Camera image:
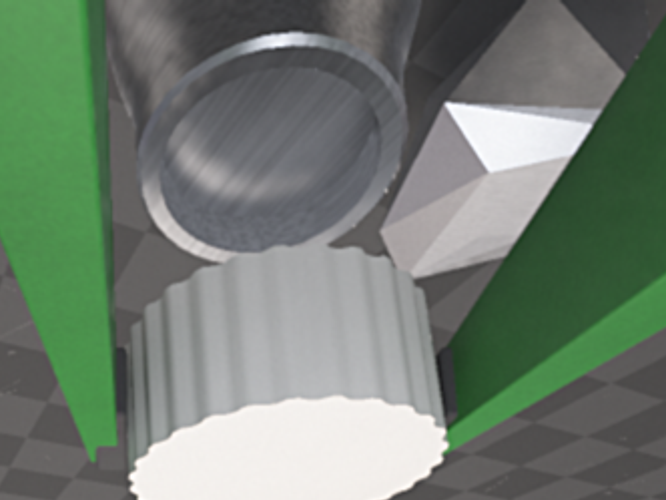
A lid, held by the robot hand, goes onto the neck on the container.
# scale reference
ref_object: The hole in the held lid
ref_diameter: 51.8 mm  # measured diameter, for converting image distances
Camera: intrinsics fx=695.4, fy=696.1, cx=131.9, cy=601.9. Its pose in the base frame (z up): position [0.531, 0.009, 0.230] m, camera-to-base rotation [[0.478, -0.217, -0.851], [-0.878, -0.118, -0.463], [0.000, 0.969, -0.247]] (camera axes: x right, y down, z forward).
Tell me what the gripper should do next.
Move the lid 1.5 mm to the right and 8.5 mm nearer to the camera. Then slide it straight on.
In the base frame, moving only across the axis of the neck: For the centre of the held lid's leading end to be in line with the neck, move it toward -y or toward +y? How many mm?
4.5 mm +y
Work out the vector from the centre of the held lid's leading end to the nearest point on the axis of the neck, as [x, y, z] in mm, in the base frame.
[7.3, 4.5, 0.0]
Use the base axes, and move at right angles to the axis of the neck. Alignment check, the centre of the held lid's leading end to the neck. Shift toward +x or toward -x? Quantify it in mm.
7.3 mm +x
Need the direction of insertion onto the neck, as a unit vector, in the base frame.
[0.00, 0.00, -1.00]
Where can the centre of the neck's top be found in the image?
(267, 174)
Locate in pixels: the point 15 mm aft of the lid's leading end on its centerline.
(276, 420)
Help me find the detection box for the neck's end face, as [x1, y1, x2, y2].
[142, 45, 402, 264]
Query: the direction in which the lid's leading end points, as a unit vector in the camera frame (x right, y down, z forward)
[-0.04, -0.97, 0.23]
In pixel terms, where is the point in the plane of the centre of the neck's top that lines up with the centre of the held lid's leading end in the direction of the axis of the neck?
(262, 209)
